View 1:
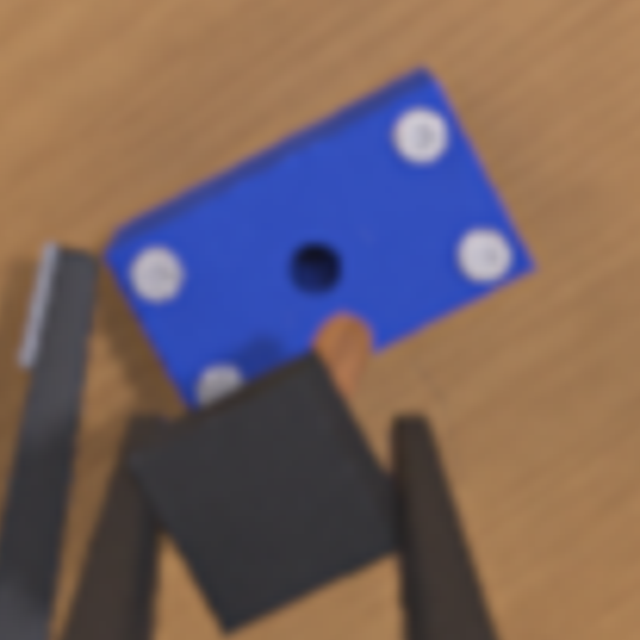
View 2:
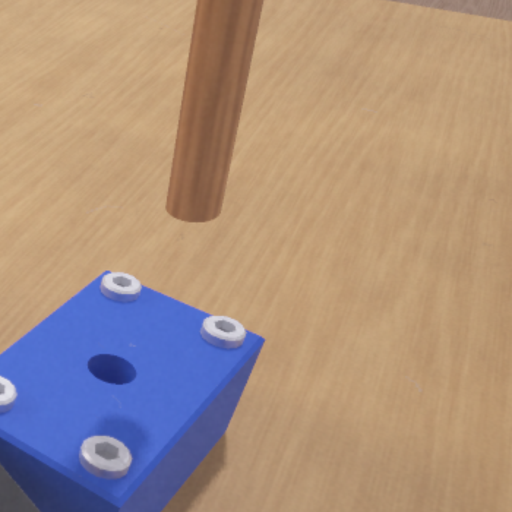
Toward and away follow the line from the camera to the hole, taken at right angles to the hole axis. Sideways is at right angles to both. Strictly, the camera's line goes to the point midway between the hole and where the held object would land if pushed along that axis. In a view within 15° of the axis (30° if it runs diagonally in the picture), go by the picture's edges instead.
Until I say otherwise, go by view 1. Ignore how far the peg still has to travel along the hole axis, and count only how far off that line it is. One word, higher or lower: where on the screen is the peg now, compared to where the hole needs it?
lower

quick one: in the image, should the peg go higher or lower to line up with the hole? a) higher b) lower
a

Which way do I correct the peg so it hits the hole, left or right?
left

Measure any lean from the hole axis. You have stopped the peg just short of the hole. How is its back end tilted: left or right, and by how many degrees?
Left, 9°

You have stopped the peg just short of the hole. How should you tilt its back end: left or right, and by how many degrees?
Right, 9°

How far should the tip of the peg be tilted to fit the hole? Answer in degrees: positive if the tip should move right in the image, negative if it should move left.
-9°
